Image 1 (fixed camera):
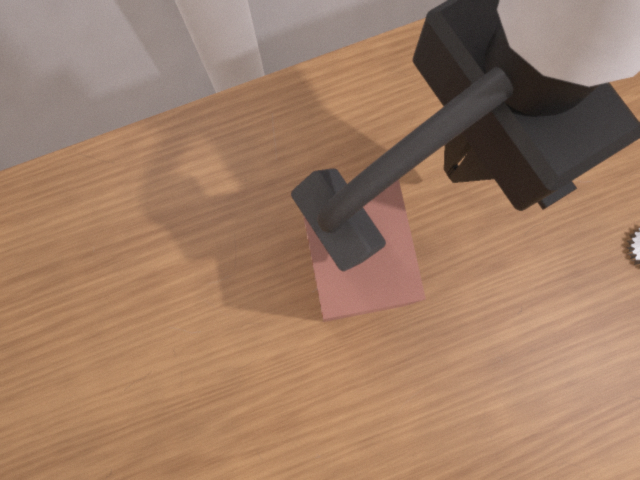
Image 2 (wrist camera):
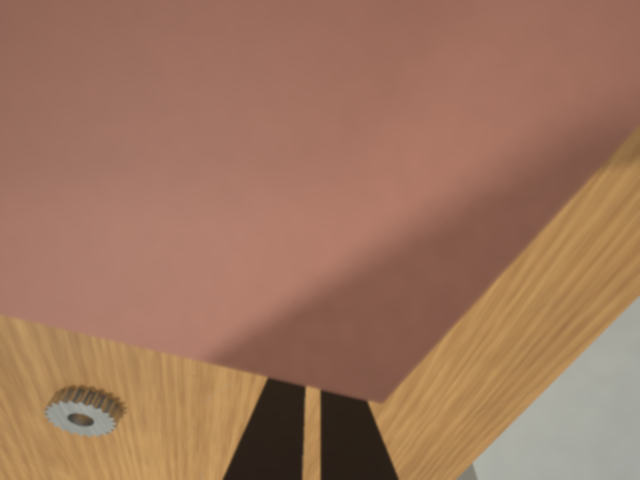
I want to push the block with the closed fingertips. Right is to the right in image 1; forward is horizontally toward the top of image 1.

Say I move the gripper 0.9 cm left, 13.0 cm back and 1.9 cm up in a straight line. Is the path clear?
Yes.
